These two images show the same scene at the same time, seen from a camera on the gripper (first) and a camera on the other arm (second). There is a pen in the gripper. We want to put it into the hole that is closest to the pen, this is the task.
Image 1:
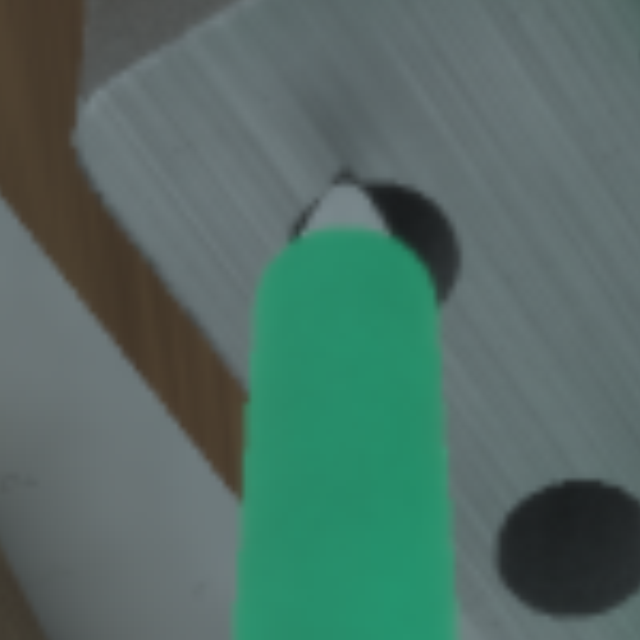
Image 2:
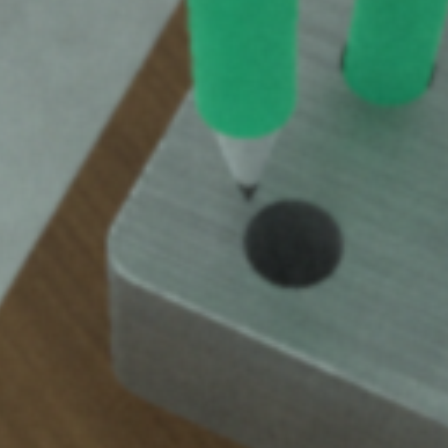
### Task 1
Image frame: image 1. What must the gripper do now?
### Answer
Swing the pen's tail end 4.0° further from the camera, pivoting on its leading end. Move the pen 1.2 mm to the right and 7.1 mm further from the camera. Then push it straight in.
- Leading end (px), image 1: (345, 176)
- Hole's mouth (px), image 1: (372, 261)
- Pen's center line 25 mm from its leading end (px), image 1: (345, 344)
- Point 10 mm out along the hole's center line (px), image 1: (379, 335)
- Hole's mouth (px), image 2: (293, 243)
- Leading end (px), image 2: (248, 197)
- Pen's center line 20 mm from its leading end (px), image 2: (245, 99)
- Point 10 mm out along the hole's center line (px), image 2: (300, 202)
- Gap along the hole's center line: 1.8 mm
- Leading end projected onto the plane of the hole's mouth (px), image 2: (247, 204)
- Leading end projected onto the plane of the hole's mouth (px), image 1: (344, 164)
